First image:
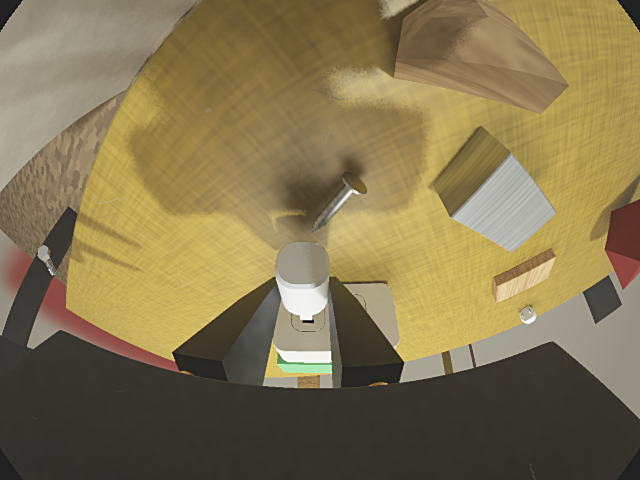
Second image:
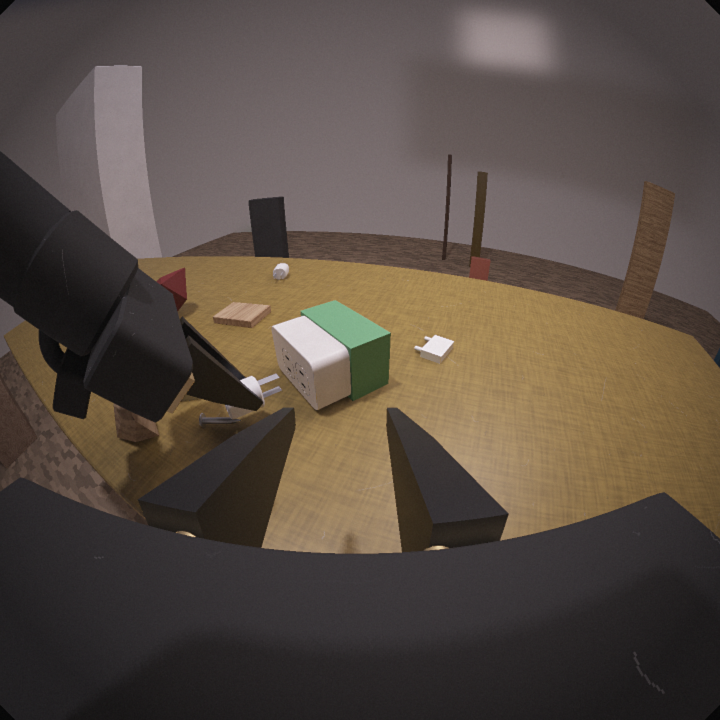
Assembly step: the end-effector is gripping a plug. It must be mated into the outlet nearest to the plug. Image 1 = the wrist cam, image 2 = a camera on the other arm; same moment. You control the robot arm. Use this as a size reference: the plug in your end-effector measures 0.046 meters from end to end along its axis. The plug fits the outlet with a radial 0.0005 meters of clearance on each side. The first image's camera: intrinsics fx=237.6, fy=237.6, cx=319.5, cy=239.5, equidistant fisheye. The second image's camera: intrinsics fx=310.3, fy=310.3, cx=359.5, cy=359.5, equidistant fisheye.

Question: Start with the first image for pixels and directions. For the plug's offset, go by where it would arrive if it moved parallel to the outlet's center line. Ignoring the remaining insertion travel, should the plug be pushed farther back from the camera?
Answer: Yes.
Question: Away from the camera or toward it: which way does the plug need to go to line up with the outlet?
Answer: away
